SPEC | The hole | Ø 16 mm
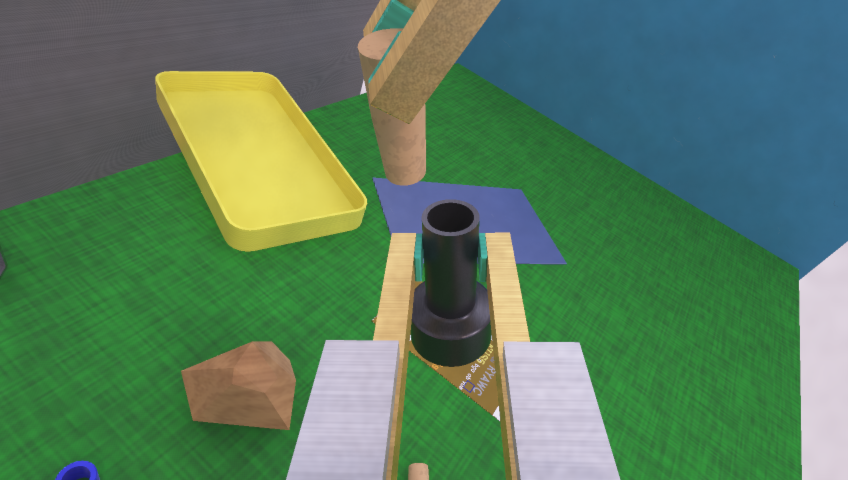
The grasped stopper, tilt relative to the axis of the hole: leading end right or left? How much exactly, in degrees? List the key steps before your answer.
Leading end at [405, 171]
30 mm back along its center line: [394, 84]
If it were straight, that would be at [398, 78]
The difference has a component of 3.2 px left
At about 3.75 px/mm, that's 3.2 / 3.75 = 0.9 mm
Its tail end leans asin(0.9 / 30) = 2° that way, so its leading end points right
Answer: right, 2°

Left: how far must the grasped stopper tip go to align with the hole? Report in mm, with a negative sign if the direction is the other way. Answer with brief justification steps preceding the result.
Leading end at [405, 171], hole at [450, 216]
Gap along the axis ≈ 20.2 mm
Pushed straight in, it lands at [409, 221]
Its miss has a component of 41.3 px left
Scale that way ≈ 2.95 px/mm
Offset = 41.3 / 2.95 = 14.0 mm
Answer: -14.0

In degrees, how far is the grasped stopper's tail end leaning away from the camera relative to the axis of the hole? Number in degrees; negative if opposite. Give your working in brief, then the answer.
If it were straight, the grasped stopper would be seen about 56° from end-on
It's seen about 50° from end-on
Its tail end leans 56 - 50 = 6° towards the camera, so its leading end points away from the camera
Answer: -6

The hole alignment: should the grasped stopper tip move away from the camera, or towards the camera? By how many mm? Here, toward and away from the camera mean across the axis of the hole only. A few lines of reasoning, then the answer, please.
Leading end at [405, 171], hole at [450, 216]
Gap along the axis ≈ 20.2 mm
Pushed straight in, it lands at [409, 221]
Its miss has a component of 3.4 px towards the camera
Scale that way ≈ 1.87 px/mm
Offset = 3.4 / 1.87 = 1.8 mm
Answer: away, 1.8 mm
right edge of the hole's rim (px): [473, 216]
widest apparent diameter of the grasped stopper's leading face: 41 px
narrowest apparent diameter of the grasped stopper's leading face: 26 px
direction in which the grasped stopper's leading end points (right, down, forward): [0.06, 0.66, 0.75]
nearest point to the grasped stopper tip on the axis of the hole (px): [450, 166]
